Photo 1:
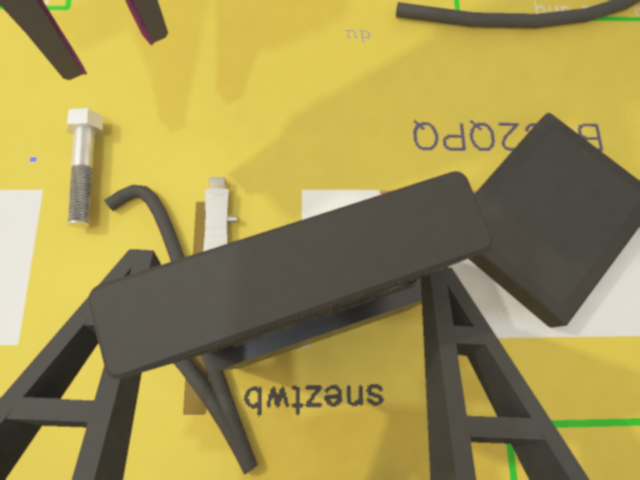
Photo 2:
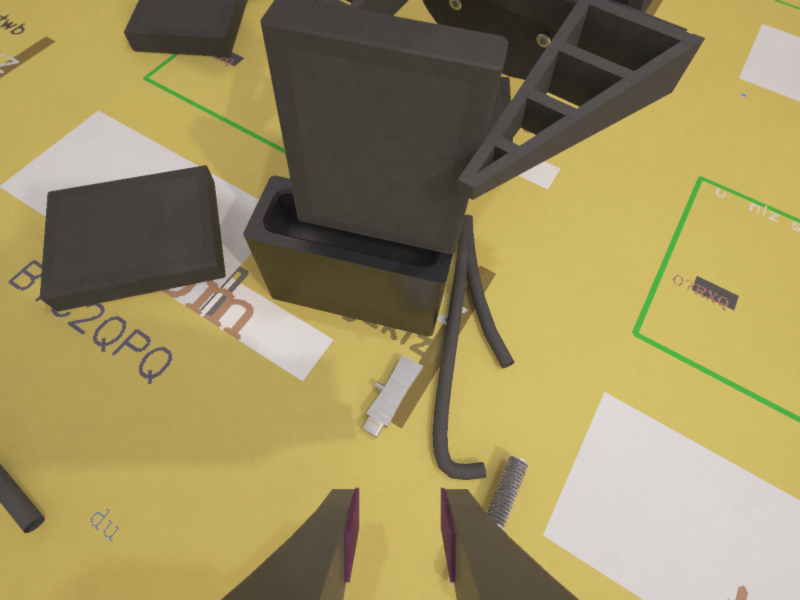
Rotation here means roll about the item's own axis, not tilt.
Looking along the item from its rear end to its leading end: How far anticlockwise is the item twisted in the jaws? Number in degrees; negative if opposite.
22
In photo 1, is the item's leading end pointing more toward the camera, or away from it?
away
